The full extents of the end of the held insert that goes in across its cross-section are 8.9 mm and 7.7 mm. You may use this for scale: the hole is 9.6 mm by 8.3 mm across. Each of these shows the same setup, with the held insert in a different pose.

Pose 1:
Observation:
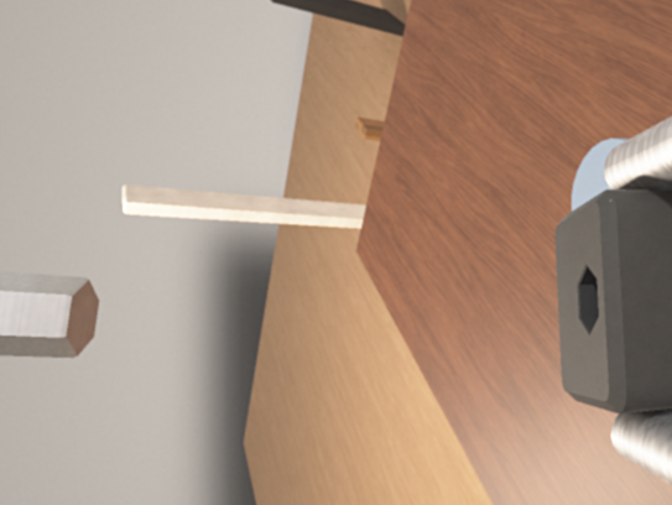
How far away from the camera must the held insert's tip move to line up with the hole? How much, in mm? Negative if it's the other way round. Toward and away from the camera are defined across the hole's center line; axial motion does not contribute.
0

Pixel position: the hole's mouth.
(587, 299)

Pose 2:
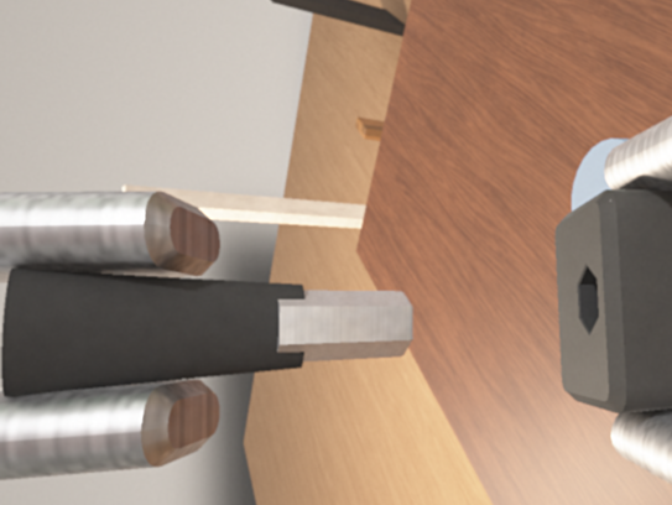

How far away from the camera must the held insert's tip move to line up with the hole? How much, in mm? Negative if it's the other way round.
-5

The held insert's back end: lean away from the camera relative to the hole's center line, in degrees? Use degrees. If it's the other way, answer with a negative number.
-15

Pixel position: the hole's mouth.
(587, 299)

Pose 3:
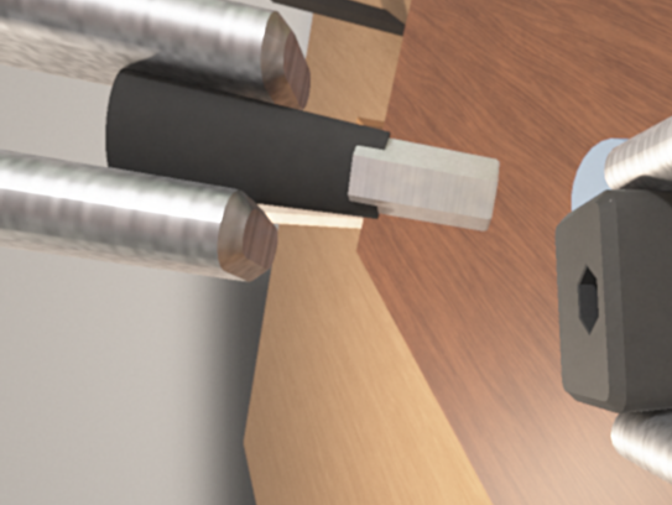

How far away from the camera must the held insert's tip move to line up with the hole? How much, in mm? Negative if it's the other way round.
8

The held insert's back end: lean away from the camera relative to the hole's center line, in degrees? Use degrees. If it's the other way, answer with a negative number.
6

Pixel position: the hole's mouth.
(587, 299)
